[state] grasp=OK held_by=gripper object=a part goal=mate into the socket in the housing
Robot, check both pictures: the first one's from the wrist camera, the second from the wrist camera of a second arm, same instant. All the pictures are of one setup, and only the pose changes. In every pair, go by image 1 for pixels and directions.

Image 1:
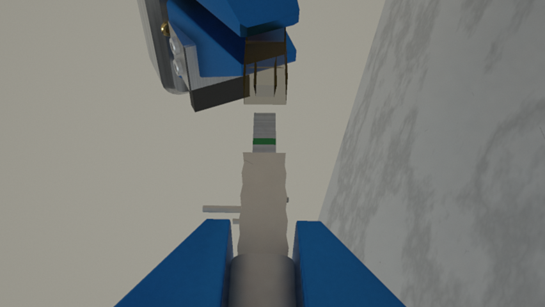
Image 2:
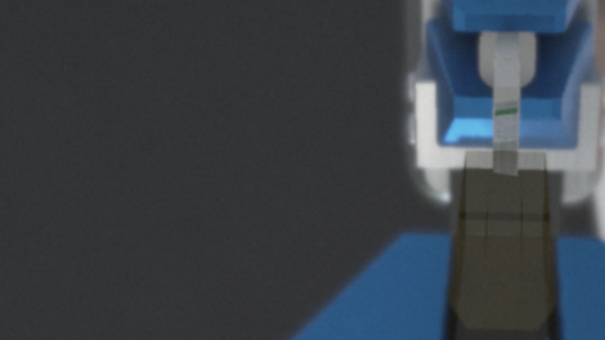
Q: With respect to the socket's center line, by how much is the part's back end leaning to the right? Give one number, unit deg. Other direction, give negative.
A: 0
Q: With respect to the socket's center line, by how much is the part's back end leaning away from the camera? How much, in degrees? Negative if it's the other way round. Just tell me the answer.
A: 0
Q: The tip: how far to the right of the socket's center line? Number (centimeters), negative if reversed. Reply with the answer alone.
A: 0.00
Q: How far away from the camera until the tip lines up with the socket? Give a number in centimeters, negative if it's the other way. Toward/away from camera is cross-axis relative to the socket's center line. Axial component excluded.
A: 0.00
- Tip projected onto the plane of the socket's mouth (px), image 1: [265, 91]

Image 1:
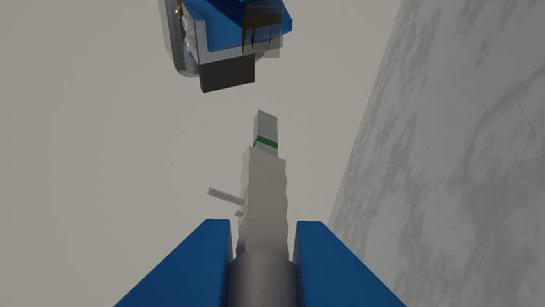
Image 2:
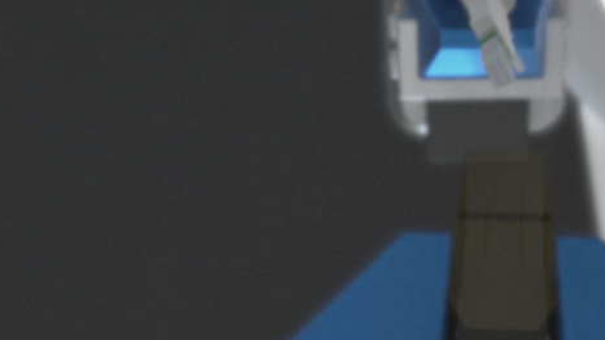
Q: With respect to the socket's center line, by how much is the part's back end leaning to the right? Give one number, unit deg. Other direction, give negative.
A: 3
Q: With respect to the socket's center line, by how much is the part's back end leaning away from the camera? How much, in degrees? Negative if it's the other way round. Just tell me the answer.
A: 4
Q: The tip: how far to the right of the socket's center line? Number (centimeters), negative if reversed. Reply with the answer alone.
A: 0.28
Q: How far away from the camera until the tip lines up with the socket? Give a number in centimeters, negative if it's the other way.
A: -0.09
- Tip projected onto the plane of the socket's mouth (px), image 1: [271, 48]

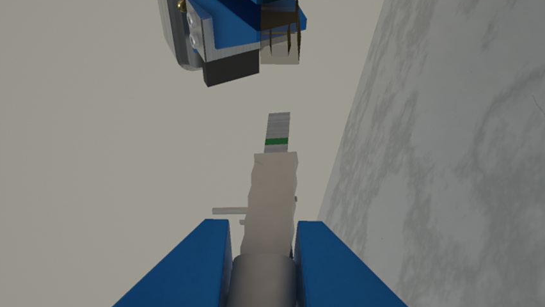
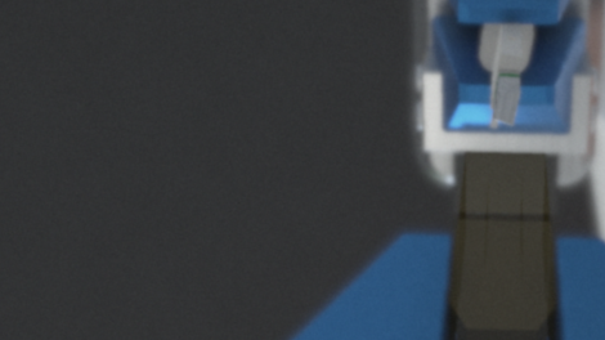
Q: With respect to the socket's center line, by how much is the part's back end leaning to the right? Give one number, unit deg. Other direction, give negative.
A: -5
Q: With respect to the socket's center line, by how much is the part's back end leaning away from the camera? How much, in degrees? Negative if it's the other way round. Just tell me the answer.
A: 0
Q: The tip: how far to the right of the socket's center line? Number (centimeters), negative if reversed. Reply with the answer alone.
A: -0.03
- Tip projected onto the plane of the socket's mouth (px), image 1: [279, 51]
